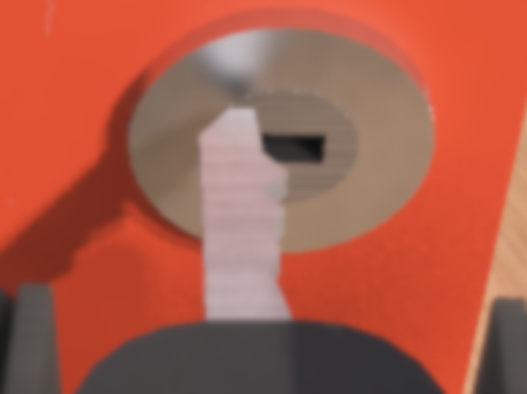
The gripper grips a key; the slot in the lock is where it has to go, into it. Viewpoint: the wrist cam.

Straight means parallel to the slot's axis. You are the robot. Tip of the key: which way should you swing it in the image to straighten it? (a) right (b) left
a
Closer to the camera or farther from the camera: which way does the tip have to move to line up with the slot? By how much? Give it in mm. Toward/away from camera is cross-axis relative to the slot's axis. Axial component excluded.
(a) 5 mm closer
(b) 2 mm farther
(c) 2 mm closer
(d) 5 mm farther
d
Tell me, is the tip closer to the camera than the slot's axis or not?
yes
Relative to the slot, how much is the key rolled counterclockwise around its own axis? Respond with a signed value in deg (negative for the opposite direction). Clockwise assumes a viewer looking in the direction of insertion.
1
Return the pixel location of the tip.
(240, 121)
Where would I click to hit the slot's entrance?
(281, 148)
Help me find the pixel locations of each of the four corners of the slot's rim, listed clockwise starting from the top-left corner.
(238, 132), (326, 134), (323, 163), (237, 161)
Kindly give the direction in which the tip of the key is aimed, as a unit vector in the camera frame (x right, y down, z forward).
[-0.03, -0.71, 0.71]
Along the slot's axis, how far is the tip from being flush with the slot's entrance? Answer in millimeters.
2 mm
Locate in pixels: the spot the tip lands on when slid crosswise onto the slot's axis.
(282, 166)
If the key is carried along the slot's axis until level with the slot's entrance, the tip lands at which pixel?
(239, 103)
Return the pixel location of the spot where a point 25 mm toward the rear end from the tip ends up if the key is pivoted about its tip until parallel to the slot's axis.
(245, 376)
